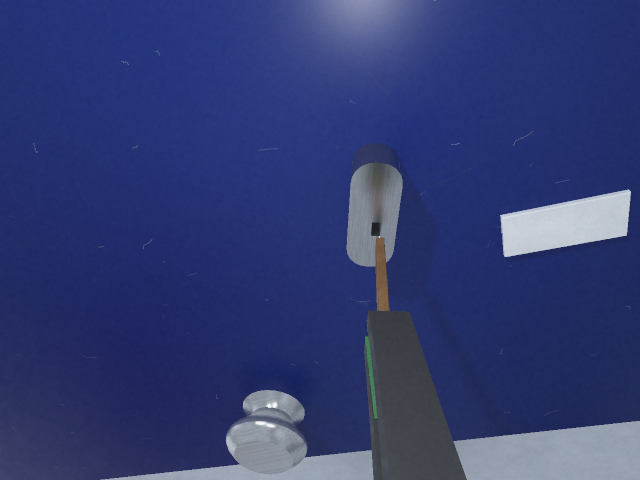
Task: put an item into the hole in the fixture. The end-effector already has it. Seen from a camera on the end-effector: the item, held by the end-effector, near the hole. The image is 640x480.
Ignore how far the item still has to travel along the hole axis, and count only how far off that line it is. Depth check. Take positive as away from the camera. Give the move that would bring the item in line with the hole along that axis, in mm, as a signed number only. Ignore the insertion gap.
-2
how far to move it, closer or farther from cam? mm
closer, 2 mm
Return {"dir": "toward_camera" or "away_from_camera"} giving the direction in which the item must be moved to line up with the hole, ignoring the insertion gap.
{"dir": "toward_camera"}
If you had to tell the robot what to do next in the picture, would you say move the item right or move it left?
I'd say move it left.
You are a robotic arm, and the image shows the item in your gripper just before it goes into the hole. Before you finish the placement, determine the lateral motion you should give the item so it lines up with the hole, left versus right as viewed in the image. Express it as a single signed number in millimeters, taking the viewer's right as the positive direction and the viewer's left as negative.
-1 mm
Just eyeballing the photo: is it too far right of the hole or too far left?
It's too far right.
